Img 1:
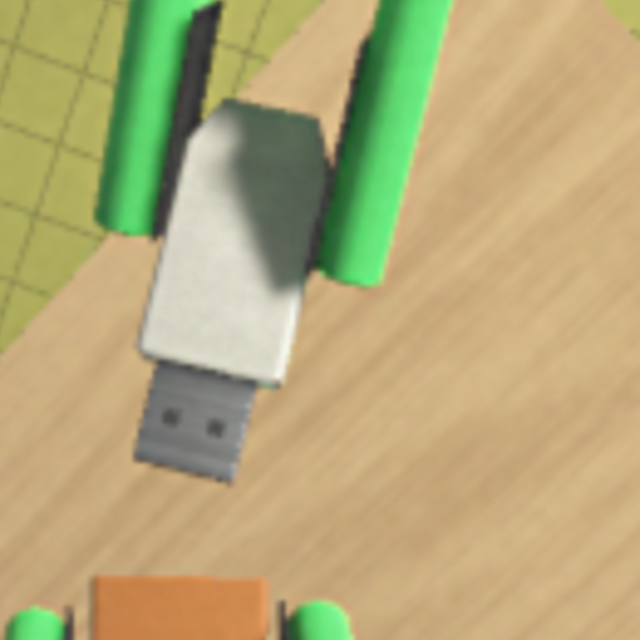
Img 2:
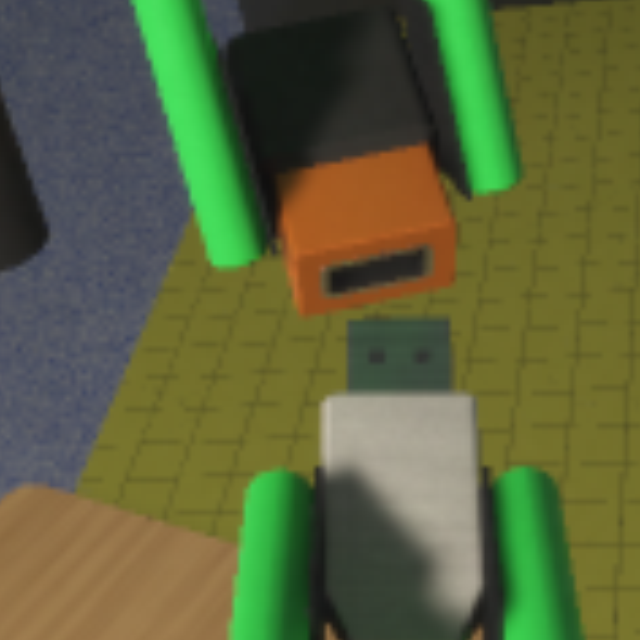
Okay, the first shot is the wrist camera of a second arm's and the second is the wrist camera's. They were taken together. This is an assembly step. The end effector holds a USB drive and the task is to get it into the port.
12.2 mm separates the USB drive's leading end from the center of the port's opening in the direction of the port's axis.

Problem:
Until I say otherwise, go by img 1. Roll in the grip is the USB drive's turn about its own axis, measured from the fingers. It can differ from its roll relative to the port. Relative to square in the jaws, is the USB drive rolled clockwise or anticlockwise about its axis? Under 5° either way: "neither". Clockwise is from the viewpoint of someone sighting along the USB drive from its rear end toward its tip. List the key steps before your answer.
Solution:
Across its tip, its midline runs from (133, 460) to (233, 484)
Square in the fingers, that would run from (133, 460) to (233, 484)
So it's rolled about 0°
So: neither
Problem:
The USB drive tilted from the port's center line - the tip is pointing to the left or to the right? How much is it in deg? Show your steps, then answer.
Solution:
Tip at (183, 472)
30 mm back along its center line: (245, 219)
If it were straight, that would be at (187, 215)
The difference has a component of 58.2 px to the right
At about 8.63 px/mm, that's 58.2 / 8.63 = 6.7 mm
Its rear end leans asin(6.7 / 30) = 13° that way, so its tip points to the left
So: Left, 13°
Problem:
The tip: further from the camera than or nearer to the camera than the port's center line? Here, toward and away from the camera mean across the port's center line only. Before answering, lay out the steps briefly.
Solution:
Img 1: tip at (183, 472), port at (181, 577)
Img 2: tip at (398, 328), port at (377, 271)
Let g be the gap along the axis, d the offset away from img 1's camera, and s the offset to the right in img 1
s ≈ 0.0 mm
In img 1 it looks 12.2 mm out along the axis: 1.0 g - 0.02 d = 12.2
In img 2 it looks 7.1 mm out along the axis: 0.8 g + 0.6 d - 0.06 s = 7.1
Solving: g = 12.1 mm, d = -4.3 mm
So: Nearer
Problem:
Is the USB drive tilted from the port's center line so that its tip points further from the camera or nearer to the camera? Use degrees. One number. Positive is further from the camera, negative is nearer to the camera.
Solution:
3
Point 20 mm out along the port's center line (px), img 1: (184, 410)
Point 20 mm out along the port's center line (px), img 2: (417, 402)
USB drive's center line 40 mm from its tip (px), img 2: (404, 633)
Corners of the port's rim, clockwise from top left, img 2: (326, 269), (426, 248), (426, 274), (328, 294)
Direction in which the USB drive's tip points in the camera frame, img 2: [0.00, -0.83, 0.56]
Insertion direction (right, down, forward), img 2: [-0.22, -0.82, 0.52]
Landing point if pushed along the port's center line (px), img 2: (374, 250)
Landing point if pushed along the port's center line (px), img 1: (181, 576)
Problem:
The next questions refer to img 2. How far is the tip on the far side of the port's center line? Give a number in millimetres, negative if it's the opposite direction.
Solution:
-4.3
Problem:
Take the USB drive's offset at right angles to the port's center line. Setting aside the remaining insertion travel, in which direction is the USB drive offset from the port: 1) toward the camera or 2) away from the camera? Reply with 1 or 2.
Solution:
1
